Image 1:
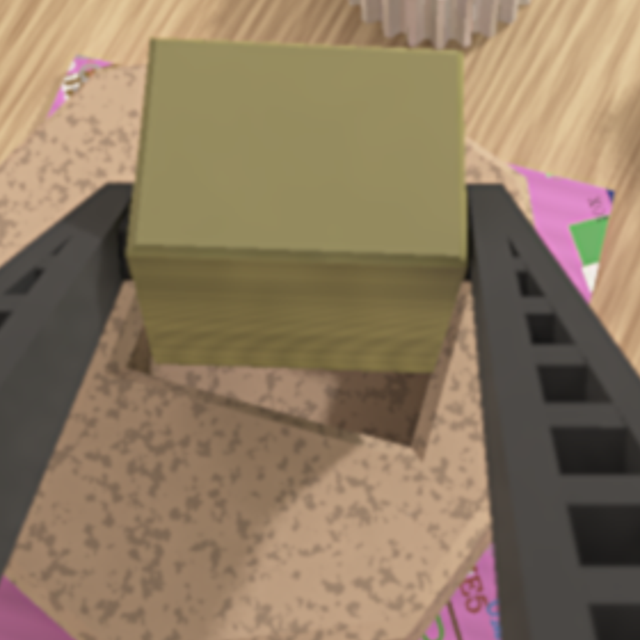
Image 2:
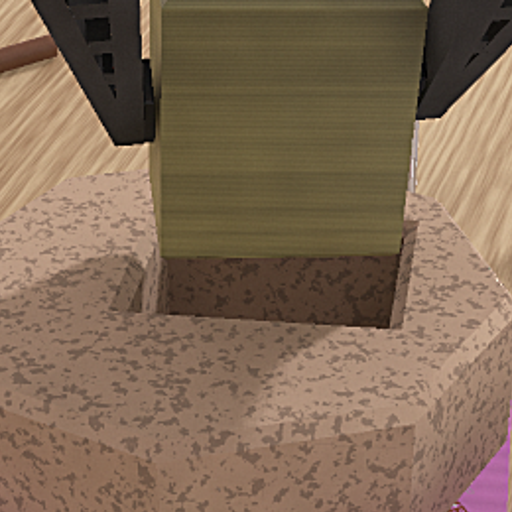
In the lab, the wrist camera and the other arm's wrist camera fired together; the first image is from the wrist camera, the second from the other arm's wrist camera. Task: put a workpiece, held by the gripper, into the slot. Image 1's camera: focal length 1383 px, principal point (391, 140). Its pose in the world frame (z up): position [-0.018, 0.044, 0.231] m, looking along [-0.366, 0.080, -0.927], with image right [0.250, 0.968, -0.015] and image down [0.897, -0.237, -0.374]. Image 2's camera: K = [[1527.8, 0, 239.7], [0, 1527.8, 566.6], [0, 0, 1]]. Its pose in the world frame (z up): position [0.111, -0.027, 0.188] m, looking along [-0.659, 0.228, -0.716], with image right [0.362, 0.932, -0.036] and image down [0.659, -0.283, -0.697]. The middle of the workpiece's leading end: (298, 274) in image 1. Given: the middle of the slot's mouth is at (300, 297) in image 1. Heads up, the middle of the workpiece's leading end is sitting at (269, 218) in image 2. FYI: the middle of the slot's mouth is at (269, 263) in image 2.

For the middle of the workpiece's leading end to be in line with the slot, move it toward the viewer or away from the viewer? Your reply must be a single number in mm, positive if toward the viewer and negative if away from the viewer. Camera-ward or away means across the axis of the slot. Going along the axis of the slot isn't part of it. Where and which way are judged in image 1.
0
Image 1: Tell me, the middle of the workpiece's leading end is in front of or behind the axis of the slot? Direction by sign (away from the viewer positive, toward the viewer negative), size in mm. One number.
0
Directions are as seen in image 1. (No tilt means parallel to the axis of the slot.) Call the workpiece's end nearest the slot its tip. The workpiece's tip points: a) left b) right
a
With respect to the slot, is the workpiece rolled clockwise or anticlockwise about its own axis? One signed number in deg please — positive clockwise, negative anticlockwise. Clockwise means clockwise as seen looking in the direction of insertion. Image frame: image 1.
-15.2
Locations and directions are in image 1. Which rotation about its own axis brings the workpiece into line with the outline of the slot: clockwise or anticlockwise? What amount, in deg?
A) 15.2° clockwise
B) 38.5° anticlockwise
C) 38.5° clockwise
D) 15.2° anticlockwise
A
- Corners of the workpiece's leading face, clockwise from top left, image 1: (178, 185), (425, 195), (425, 368), (162, 360)
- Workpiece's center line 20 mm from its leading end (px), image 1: (301, 209)
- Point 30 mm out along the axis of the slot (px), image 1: (289, 198)
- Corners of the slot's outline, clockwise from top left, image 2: (164, 211), (404, 225), (389, 321), (124, 304)
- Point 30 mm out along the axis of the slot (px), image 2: (268, 68)
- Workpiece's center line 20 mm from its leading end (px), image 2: (277, 87)
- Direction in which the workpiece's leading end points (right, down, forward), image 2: [-0.04, 0.77, 0.64]
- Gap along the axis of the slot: 7 mm
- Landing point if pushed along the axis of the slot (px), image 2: (270, 262)
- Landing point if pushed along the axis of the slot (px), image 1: (301, 295)
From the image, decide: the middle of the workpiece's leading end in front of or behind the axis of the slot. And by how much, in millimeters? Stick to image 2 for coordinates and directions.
0 mm
